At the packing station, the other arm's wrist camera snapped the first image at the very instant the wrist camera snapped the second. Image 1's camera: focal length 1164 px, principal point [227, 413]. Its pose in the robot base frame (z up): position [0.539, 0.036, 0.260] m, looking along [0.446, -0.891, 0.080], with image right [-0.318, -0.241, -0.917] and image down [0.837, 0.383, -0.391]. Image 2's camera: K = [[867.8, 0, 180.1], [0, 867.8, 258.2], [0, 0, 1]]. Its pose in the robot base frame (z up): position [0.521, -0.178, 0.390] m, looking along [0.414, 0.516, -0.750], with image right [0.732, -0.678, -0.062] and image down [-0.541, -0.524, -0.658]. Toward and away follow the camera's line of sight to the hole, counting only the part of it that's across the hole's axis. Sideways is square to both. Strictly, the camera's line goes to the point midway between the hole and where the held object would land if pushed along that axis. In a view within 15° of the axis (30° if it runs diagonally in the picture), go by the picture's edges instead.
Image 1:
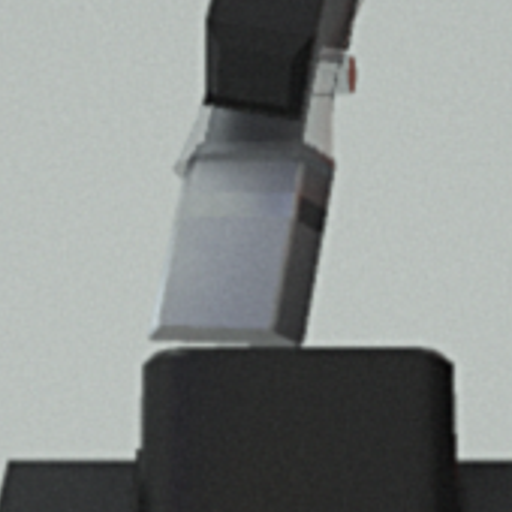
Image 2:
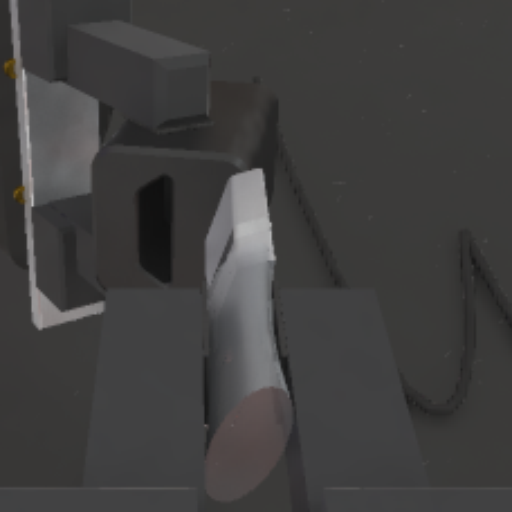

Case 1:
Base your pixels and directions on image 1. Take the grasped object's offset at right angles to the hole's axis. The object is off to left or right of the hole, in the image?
Left

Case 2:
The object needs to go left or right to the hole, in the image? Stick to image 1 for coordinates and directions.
Right

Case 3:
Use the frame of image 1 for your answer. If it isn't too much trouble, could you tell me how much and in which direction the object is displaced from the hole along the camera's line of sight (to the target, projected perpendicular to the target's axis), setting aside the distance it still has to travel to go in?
16 mm away from the camera

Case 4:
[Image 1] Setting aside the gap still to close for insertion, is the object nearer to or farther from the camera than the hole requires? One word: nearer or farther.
farther

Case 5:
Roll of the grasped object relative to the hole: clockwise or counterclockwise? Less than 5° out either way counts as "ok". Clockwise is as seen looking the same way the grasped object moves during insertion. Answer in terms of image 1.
clockwise

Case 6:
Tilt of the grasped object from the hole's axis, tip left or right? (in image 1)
left

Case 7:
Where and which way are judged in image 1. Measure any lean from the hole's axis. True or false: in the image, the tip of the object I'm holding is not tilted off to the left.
False

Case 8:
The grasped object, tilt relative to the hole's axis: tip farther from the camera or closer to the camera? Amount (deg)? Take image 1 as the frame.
closer, 11°

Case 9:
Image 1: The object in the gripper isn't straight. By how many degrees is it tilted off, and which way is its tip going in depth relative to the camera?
11°, tip toward the camera
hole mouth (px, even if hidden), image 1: [297, 372]
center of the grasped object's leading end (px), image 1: [218, 335]
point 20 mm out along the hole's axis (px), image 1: [295, 202]
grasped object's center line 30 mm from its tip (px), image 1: [258, 140]
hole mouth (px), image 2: [154, 232]
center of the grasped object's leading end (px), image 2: [229, 212]
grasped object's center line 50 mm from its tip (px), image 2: [244, 415]
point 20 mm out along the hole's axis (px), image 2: [129, 276]
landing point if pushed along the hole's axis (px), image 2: [236, 195]
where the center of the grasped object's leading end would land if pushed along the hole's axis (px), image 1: [218, 400]
